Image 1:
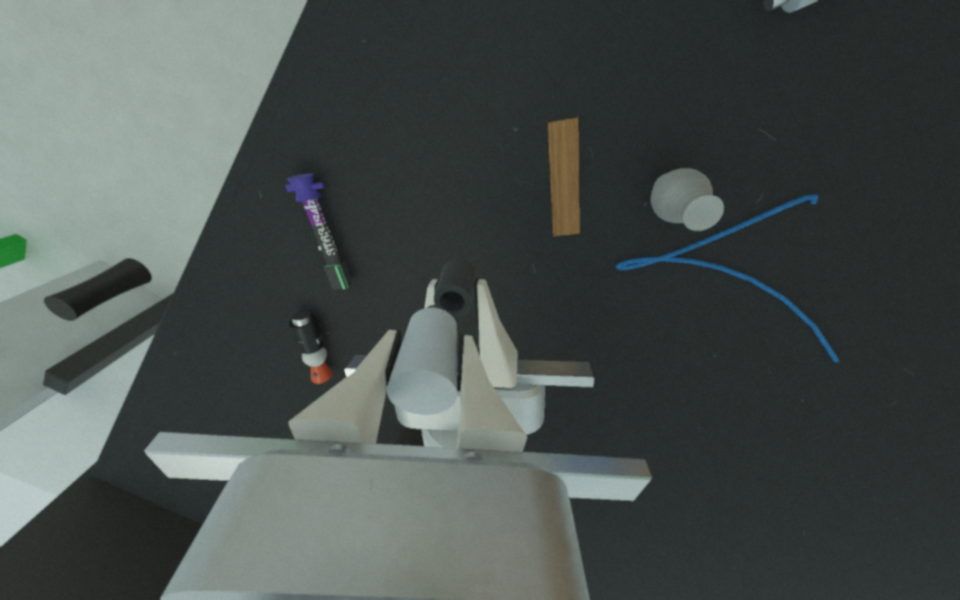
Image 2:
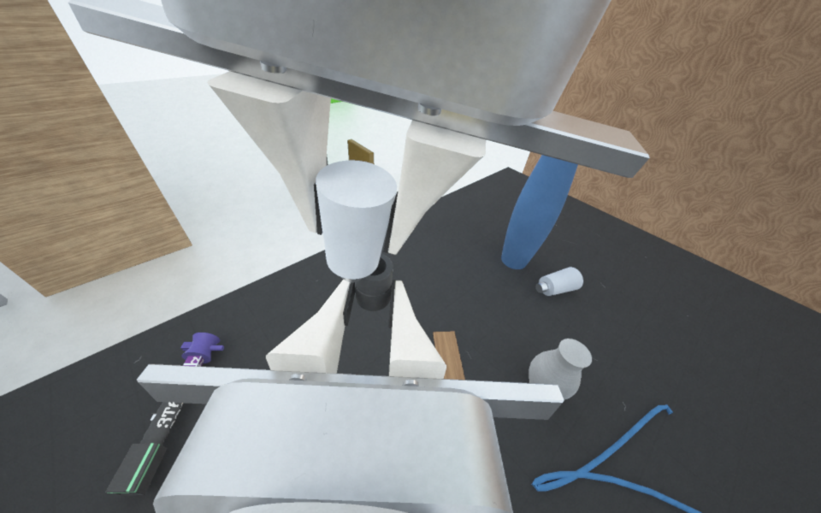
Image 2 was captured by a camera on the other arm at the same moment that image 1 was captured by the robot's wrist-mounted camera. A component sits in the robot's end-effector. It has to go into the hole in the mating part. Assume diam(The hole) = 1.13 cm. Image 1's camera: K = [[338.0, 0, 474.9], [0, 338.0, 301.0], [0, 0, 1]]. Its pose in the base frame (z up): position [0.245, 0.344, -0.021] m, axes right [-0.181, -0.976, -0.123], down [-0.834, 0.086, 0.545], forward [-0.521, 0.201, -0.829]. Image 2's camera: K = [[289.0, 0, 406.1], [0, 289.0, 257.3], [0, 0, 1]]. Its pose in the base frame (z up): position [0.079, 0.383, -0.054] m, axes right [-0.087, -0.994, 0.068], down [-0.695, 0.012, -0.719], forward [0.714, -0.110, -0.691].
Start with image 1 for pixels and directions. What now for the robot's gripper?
Tilt the component's tail end 5° left, pivoting on its tip. Move the component 5.8 mm right and 8.2 mm toward the camera. Then guide it straight in.
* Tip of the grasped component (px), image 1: (435, 312)
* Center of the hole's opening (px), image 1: (452, 301)
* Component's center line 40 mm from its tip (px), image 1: (424, 382)
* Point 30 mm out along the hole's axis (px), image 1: (439, 349)
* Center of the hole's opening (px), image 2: (373, 265)
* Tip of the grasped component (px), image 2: (352, 273)
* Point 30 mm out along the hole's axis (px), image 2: (373, 210)
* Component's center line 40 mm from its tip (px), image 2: (356, 195)
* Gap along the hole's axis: 0.6 mm
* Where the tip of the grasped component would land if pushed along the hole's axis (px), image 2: (352, 274)
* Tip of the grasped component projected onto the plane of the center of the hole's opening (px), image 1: (435, 311)
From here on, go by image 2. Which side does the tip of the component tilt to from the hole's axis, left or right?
Left
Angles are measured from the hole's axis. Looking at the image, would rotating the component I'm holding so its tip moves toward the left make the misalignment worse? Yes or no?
Yes
